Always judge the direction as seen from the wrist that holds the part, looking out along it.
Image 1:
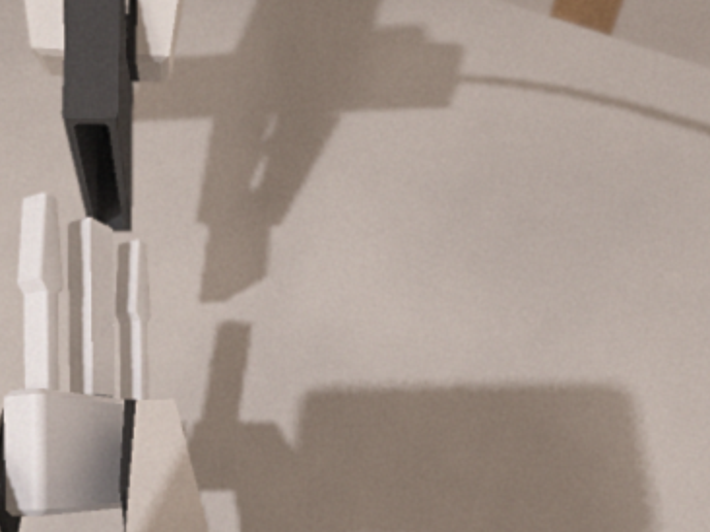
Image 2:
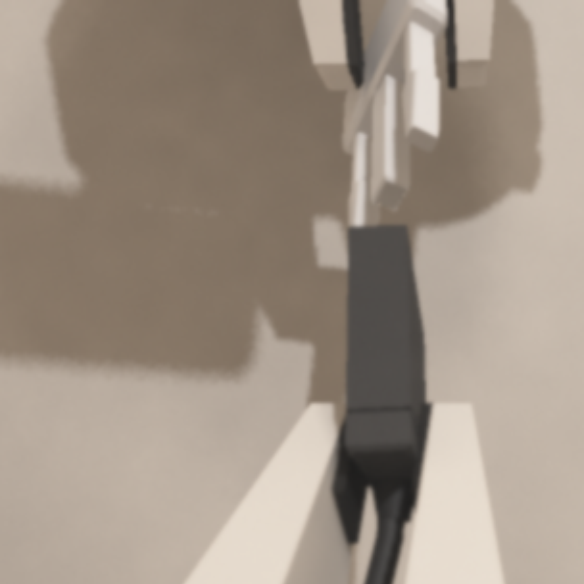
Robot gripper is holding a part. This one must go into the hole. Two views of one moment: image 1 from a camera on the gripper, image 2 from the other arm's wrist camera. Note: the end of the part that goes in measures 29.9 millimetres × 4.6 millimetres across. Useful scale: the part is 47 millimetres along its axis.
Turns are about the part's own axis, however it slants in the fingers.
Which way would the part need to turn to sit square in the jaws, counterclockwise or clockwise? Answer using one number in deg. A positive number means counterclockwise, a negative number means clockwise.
-31
